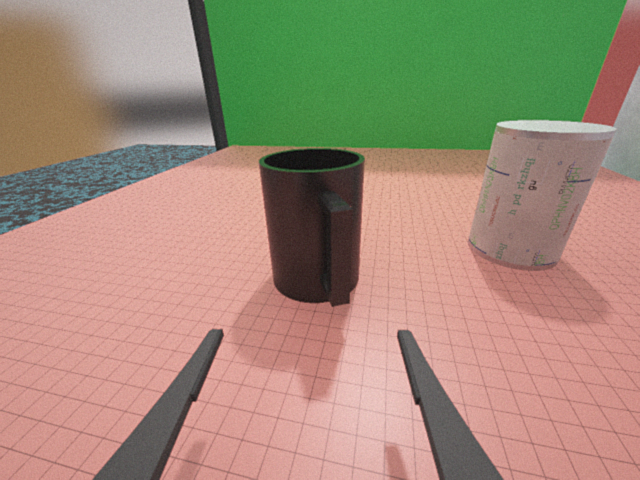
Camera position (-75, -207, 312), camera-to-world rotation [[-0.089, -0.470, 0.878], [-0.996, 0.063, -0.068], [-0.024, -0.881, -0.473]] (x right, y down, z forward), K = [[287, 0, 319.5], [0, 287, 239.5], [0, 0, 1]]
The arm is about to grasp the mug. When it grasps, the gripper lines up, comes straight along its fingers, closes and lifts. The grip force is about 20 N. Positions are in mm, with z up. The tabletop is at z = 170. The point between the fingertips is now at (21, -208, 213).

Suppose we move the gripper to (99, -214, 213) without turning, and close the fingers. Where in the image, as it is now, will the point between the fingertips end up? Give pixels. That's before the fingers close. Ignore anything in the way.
(310, 246)

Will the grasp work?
Yes.

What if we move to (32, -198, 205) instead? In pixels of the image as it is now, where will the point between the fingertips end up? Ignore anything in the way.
(289, 328)

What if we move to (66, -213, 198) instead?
(313, 294)

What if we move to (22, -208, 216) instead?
(308, 325)

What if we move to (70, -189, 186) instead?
(277, 308)

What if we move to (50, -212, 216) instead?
(314, 287)

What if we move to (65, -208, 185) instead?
(307, 312)

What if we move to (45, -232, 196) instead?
(350, 318)
